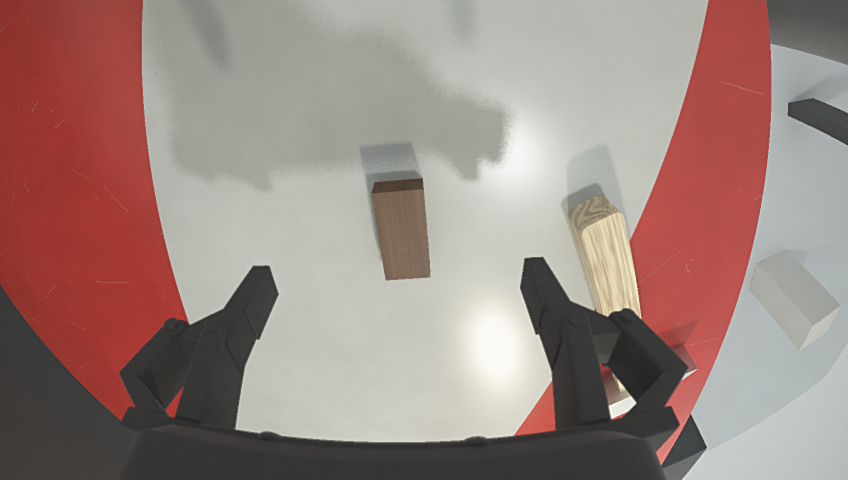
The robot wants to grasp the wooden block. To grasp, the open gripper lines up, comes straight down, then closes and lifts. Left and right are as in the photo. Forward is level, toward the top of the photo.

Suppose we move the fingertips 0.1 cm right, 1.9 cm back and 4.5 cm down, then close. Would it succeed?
Yes

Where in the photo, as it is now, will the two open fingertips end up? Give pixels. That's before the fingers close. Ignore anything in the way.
(315, 252) and (494, 246)

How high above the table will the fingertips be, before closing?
0.7 cm

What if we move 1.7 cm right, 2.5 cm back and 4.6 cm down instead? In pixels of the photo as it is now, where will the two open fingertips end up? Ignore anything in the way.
(350, 262) and (526, 256)

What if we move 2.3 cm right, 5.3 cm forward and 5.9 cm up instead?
(198, 236) and (776, 219)

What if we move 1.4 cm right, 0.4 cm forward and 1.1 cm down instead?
(317, 252) and (553, 244)

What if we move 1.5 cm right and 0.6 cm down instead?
(319, 270) and (558, 261)
